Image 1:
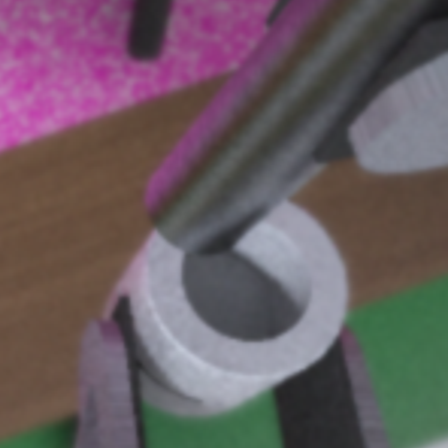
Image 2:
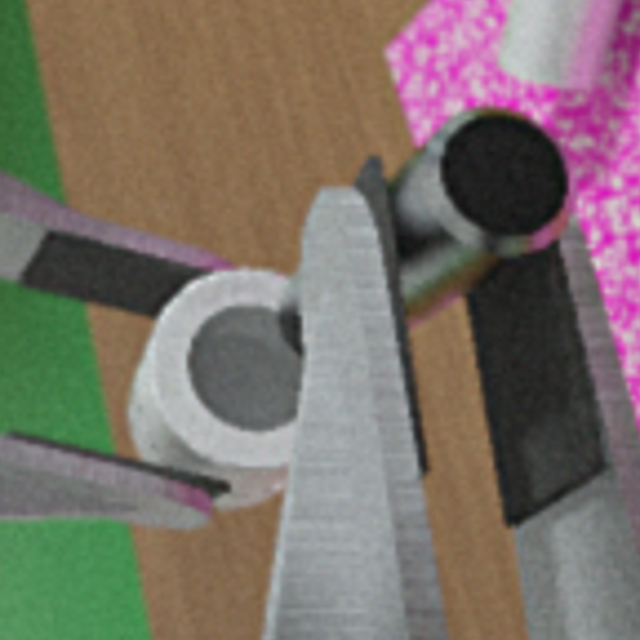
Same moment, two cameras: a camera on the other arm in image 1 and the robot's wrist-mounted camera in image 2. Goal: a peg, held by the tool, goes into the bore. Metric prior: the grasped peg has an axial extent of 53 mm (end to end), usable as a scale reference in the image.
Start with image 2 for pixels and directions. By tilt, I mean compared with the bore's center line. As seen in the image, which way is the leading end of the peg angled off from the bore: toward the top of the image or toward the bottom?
top

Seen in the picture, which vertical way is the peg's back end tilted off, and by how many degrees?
Down, 5.9°

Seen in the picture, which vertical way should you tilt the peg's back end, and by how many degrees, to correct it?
Up, 5.9°

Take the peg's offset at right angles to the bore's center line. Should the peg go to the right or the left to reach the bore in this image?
The left

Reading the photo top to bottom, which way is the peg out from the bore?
Toward the top

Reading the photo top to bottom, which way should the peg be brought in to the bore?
Toward the bottom
